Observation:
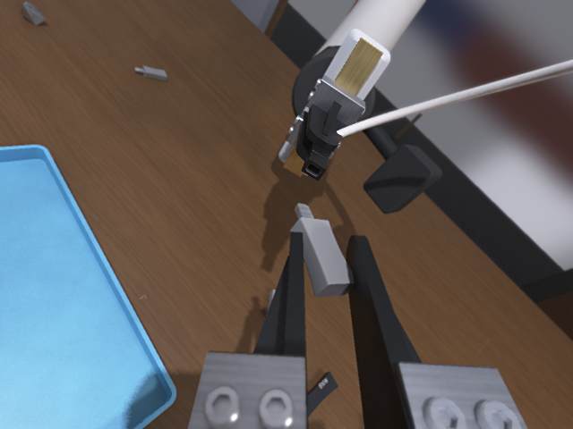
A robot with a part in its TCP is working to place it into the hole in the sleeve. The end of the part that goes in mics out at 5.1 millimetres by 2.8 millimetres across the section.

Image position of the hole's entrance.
(313, 170)

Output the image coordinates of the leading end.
(300, 205)

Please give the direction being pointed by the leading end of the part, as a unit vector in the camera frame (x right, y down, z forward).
[-0.29, -0.75, 0.59]

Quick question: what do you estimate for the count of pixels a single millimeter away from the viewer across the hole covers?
2.2

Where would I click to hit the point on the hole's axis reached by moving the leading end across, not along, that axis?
(304, 199)

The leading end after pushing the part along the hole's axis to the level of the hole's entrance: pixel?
(309, 175)

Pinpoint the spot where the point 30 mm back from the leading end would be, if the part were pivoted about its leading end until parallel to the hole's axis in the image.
(282, 264)

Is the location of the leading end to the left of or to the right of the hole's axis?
left

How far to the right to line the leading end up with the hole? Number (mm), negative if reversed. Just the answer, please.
1

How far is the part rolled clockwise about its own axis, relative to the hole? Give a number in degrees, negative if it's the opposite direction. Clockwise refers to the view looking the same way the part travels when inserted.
0.4

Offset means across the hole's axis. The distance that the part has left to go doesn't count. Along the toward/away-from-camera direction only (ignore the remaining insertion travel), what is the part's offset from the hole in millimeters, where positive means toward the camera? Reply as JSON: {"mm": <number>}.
{"mm": -3}

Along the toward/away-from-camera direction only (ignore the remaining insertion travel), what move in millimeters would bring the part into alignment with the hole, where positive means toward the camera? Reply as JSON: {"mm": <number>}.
{"mm": 3}

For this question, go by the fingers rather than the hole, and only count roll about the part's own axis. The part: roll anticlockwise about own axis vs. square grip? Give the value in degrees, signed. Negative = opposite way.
-28.1

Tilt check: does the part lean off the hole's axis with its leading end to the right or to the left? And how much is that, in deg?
left, 31.5 deg

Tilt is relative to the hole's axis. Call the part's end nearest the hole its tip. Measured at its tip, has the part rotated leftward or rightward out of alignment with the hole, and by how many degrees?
Leftward, 31.5°

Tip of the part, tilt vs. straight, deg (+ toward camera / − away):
12.6°

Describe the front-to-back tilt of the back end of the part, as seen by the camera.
Leaning away from the camera
